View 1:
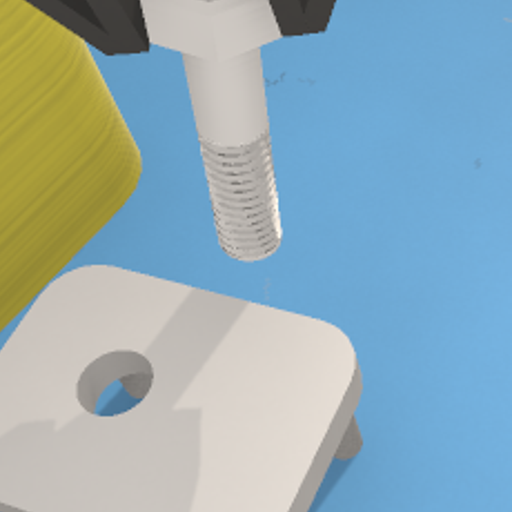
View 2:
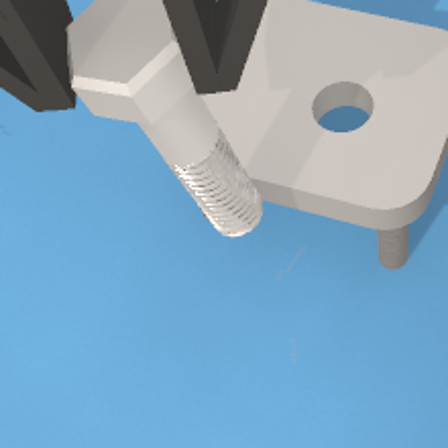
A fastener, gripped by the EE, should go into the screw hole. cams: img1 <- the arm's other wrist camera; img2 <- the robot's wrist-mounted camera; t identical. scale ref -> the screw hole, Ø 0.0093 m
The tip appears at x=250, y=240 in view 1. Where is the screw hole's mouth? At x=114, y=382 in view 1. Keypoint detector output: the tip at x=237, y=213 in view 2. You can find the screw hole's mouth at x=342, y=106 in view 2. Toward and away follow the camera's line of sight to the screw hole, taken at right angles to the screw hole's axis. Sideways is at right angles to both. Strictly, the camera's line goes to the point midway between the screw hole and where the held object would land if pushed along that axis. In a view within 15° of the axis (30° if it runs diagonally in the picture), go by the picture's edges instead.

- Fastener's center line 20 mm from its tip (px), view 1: x=229, y=104
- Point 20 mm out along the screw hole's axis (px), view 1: x=33, y=274
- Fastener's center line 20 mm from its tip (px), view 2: x=180, y=126
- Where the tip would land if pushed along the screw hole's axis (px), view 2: x=240, y=221
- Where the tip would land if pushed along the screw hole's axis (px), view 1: x=255, y=251
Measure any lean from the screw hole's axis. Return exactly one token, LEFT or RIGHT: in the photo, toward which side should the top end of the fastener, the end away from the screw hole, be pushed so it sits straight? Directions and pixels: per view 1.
LEFT
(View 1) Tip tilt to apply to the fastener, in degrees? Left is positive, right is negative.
-9°
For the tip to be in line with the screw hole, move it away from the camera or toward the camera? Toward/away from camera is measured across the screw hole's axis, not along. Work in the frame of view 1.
Toward
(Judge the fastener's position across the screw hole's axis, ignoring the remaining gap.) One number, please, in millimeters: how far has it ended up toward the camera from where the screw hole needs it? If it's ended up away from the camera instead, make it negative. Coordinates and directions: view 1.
-8.8 mm
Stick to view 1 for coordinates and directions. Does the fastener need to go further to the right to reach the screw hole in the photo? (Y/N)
N
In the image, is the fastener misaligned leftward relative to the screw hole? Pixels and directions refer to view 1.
No
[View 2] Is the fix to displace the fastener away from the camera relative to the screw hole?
Yes
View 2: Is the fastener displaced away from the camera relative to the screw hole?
No
